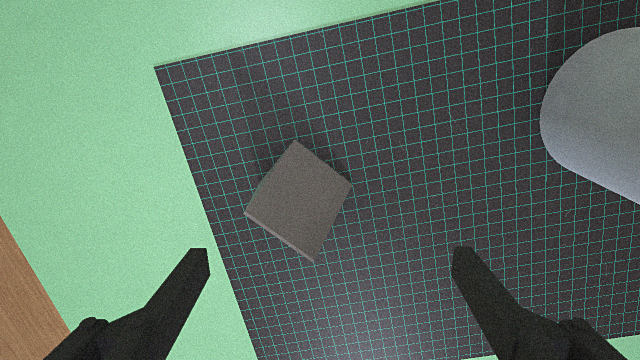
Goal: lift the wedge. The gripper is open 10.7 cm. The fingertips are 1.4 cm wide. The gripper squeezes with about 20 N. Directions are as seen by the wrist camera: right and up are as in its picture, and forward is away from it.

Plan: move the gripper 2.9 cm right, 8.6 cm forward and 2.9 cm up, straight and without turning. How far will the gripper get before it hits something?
About 4.0 cm

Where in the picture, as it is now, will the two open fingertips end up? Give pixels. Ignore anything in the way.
(290, 190) and (447, 188)
